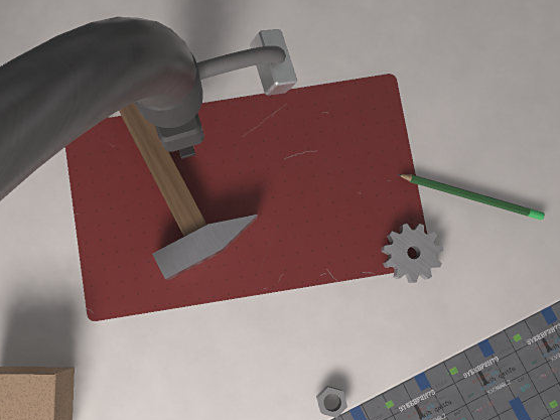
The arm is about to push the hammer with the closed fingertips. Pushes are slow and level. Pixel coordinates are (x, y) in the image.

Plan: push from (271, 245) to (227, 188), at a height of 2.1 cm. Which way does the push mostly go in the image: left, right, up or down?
up

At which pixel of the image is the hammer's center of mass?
(195, 238)

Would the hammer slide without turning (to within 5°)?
No
